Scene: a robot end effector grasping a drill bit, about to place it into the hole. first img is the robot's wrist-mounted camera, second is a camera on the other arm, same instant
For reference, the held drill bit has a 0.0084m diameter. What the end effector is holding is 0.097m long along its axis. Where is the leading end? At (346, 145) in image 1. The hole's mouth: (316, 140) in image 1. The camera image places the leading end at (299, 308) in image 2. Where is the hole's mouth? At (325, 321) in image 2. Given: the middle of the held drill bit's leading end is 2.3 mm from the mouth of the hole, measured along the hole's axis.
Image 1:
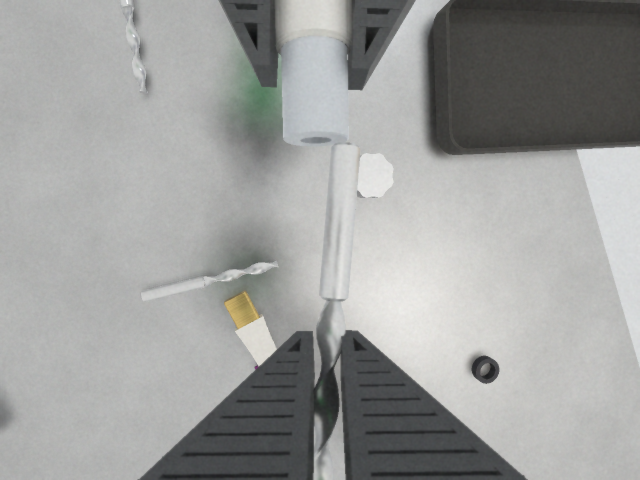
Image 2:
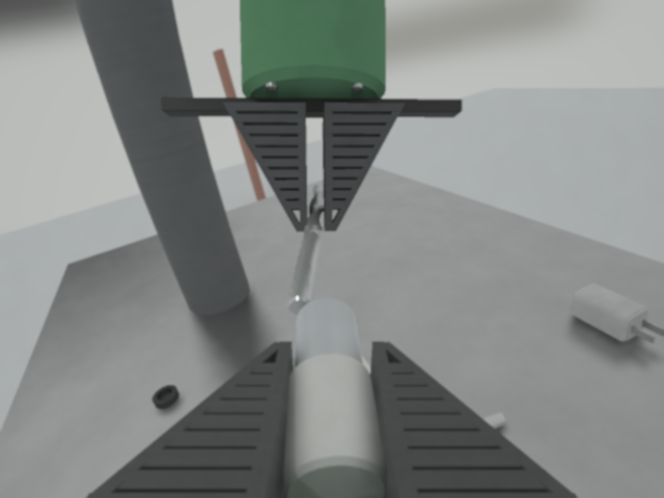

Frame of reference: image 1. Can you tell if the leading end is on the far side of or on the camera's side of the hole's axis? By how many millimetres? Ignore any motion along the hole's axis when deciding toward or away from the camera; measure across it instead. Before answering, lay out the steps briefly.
Image 1: leading end at (346, 145), hole at (316, 140)
Image 2: leading end at (299, 308), hole at (325, 321)
Let g be the gap along the axis, d the offset away from image 1's camera, and s the offset to the right in image 1
s ≈ 8.6 mm
In image 1 it looks 1.5 mm out along the axis: 0.98 g + 0.2 d - 0.01 s = 1.5
In image 2 it looks 4.7 mm out along the axis: 0.63 g - 0.77 d + 0.06 s = 4.7
Solving: g = 2.3 mm, d = -3.5 mm
Answer: camera's side, 3.5 mm
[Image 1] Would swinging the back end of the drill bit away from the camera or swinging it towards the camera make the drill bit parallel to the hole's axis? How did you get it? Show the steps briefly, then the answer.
Leading end at (346, 145)
50 mm back along its center line: (331, 321)
If it were straight, that would be at (348, 319)
The difference has a component of 2.6 px towards the camera
At about 0.93 px/mm, that's 2.6 / 0.93 = 2.8 mm
Its back end leans asin(2.8 / 50) = 3° that way, so its leading end points away from the camera
Answer: away
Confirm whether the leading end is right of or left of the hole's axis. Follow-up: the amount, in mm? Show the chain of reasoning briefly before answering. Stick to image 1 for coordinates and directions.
Leading end at (346, 145), hole at (316, 140)
Gap along the axis ≈ 2.3 mm
Pushed straight in, it lands at (346, 137)
Its miss has a component of 29.9 px right
Scale that way ≈ 3.47 px/mm
Offset = 29.9 / 3.47 = 8.6 mm
Answer: right, 8.6 mm
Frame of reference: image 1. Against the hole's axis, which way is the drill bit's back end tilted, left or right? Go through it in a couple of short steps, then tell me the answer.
Leading end at (346, 145)
50 mm back along its center line: (331, 321)
If it were straight, that would be at (348, 319)
The difference has a component of 17.5 px left
At about 3.49 px/mm, that's 17.5 / 3.49 = 5.0 mm
Its back end leans asin(5.0 / 50) = 6° that way, so its leading end points right
Answer: left
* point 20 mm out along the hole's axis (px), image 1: (317, 208)
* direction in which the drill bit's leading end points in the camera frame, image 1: [0.08, -1.00, 0.00]
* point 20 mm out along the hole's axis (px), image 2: (323, 286)
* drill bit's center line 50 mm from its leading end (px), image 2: (313, 232)
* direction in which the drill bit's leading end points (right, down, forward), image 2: [-0.05, 0.53, -0.85]
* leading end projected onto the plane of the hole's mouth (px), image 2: (299, 312)
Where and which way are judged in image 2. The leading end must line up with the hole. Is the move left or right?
right
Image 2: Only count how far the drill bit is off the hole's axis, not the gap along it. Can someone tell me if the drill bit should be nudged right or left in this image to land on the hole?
It should be nudged right.
